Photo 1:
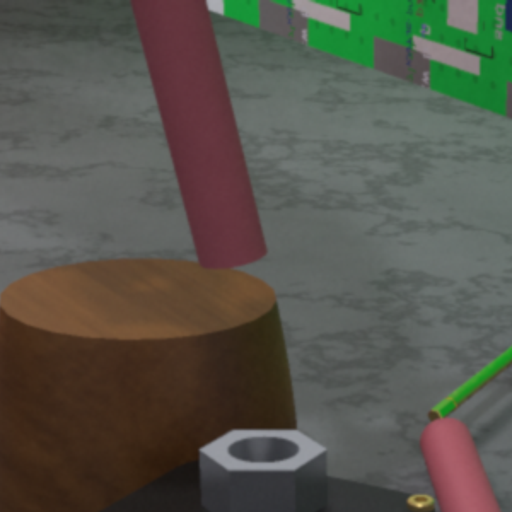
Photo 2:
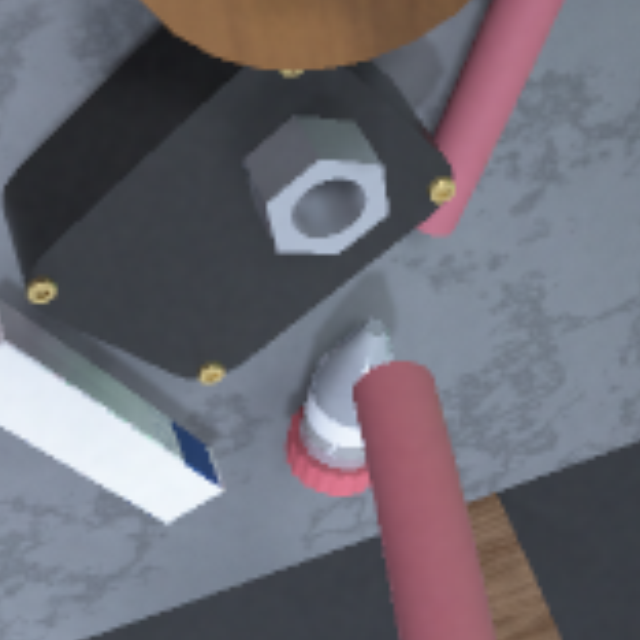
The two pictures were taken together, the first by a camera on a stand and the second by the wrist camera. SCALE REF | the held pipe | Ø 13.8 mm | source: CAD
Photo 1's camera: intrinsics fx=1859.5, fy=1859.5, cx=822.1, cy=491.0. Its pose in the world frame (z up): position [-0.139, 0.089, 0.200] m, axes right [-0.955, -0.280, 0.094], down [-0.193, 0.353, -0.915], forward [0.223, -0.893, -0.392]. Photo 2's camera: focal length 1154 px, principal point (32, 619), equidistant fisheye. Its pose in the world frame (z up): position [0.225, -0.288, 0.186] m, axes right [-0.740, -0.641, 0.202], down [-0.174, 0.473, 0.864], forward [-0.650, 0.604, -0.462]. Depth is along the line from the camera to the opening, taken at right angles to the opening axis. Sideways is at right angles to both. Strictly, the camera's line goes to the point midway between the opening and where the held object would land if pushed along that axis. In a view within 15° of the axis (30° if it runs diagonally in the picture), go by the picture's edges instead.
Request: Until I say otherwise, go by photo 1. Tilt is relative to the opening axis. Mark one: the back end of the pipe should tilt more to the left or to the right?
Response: right
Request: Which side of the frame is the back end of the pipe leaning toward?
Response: Left
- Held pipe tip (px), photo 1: (233, 257)
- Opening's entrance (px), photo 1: (263, 449)
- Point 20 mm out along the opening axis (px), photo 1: (261, 362)
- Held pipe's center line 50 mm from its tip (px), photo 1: (172, 14)
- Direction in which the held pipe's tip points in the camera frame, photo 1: [0.10, 0.89, 0.45]
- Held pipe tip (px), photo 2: (393, 388)
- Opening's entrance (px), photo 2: (329, 209)
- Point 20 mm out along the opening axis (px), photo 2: (369, 284)
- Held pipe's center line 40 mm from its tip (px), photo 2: (440, 602)
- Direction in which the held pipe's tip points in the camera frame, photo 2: [0.00, -0.87, 0.49]
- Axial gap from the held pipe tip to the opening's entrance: 43.3 mm
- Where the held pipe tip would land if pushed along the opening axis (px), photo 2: (304, 211)
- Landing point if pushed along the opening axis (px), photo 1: (239, 451)
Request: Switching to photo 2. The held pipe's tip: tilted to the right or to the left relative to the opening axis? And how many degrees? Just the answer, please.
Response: Right, 9°
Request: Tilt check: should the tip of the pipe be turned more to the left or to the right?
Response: left
